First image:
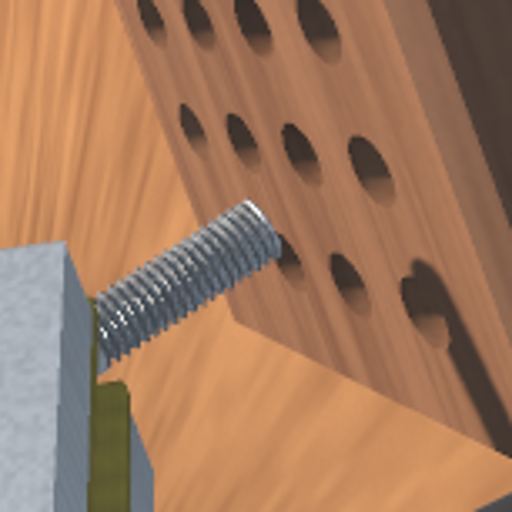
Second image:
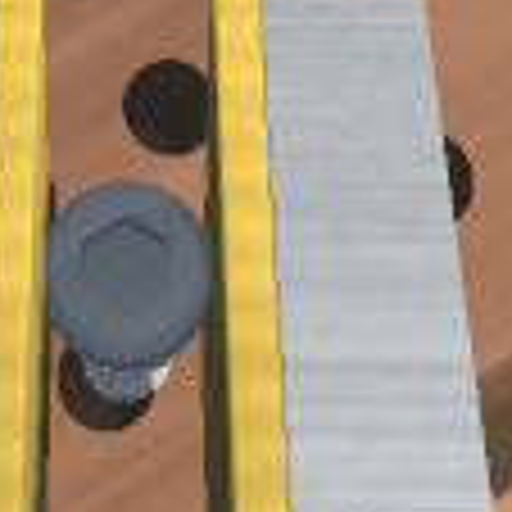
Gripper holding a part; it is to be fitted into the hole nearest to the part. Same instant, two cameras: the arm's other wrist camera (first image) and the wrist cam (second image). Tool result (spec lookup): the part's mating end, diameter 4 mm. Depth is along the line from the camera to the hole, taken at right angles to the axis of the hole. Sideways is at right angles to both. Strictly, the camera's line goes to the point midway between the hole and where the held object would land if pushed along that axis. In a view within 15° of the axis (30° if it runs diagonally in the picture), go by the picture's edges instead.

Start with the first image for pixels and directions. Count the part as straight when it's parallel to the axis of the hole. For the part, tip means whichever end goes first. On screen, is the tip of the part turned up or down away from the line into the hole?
up

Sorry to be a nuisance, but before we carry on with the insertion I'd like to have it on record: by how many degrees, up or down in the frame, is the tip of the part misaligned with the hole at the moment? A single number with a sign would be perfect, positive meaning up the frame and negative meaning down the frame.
+5°

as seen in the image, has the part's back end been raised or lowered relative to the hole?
it's been lowered.

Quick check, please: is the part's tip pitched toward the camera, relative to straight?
Yes
